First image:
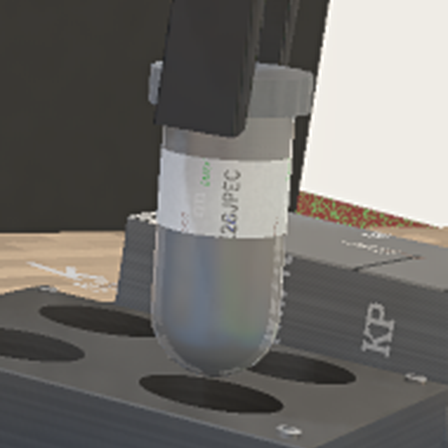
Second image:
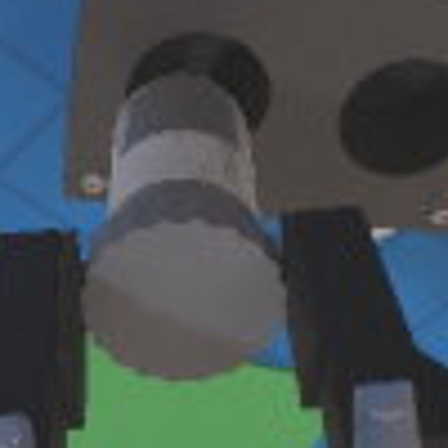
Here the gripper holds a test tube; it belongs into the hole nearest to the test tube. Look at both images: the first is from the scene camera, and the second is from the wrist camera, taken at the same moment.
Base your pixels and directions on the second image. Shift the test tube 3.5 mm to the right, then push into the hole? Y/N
No. Tilt the test tube's back end 4° away from the viewer, pivoting on its tip. Then make that move, and push it straight in.
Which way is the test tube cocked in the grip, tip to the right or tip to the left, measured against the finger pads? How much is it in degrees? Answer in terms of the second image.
2° right
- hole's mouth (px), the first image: (210, 393)
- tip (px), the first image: (210, 374)
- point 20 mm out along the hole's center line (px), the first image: (227, 287)
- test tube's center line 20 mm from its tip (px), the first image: (218, 266)
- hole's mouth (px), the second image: (198, 96)
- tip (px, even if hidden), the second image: (180, 110)
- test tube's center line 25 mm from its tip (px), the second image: (182, 185)
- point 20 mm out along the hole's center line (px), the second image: (206, 159)
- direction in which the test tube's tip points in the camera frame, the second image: [-0.06, -0.58, 0.81]
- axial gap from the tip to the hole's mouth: 4.4 mm
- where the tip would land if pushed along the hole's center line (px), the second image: (179, 97)
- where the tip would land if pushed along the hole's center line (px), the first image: (207, 397)
